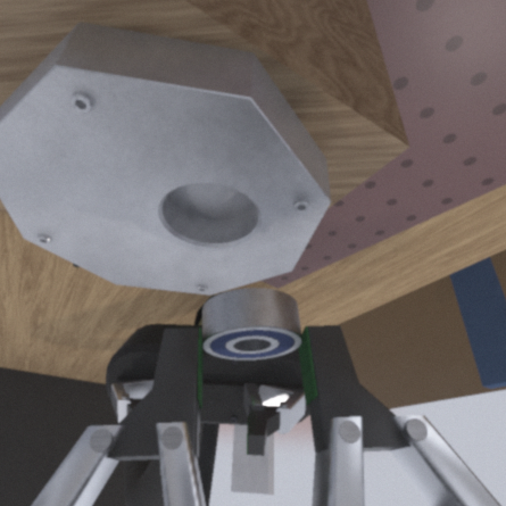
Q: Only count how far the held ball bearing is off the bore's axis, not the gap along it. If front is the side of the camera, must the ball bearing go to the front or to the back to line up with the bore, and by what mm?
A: To the front, 13.3 mm.
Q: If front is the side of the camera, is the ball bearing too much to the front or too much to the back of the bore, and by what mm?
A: Too much to the back, 13.3 mm.
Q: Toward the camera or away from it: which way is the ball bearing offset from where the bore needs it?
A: Away
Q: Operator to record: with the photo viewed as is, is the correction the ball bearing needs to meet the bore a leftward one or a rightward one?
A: Leftward
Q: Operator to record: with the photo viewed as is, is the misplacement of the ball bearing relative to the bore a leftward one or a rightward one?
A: Rightward
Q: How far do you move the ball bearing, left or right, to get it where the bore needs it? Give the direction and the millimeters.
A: 13.4 mm left
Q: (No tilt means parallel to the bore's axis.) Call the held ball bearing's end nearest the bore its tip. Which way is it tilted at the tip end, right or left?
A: left
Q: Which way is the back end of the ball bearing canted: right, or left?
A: It's canted right.
